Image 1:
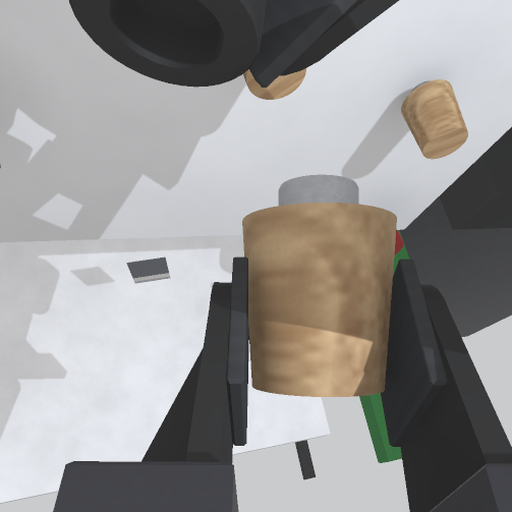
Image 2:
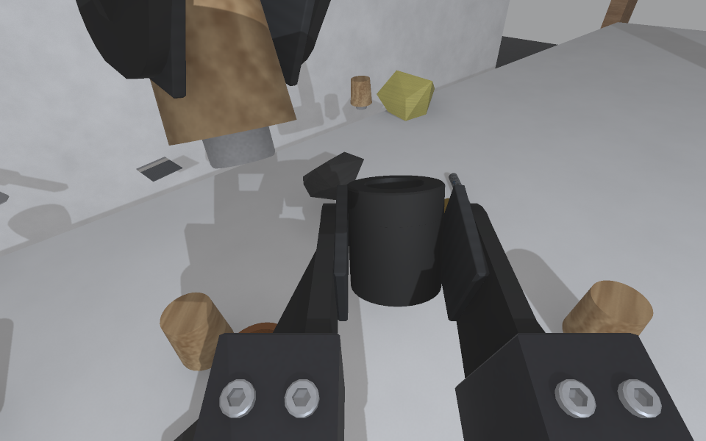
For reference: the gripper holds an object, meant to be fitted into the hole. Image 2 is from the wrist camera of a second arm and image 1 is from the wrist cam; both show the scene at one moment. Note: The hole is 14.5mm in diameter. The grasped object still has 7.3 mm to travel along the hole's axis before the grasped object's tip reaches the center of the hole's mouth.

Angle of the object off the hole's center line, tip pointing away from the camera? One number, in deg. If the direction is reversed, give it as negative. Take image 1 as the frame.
-4

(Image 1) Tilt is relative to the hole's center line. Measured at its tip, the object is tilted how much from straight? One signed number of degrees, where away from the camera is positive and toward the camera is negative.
-4°

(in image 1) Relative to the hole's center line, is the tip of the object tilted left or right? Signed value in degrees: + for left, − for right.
7

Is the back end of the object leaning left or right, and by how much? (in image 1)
Right, 7°

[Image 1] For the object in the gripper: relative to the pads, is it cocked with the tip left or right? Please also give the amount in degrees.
0°

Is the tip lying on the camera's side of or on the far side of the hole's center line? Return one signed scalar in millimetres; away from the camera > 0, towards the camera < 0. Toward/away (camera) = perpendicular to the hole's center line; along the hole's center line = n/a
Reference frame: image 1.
23

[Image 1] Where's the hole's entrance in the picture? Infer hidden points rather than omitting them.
[167, 31]

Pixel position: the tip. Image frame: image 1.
[318, 187]

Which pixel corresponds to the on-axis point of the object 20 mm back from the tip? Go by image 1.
[317, 299]

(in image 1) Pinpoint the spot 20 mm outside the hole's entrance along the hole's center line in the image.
[141, 182]

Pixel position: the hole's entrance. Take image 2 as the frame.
[394, 183]

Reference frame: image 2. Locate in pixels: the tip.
[244, 160]

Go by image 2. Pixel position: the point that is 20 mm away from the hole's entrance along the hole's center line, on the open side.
[393, 94]

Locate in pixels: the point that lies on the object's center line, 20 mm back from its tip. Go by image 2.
[215, 64]

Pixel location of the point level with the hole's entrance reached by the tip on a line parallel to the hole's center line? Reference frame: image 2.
[249, 192]

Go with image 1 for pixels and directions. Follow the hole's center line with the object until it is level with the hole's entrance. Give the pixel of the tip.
[323, 148]

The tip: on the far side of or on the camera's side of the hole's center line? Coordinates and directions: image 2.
camera's side

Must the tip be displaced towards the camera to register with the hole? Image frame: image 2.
no

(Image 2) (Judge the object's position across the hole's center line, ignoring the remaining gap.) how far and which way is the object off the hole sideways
34 mm left

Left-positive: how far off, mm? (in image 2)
34 mm
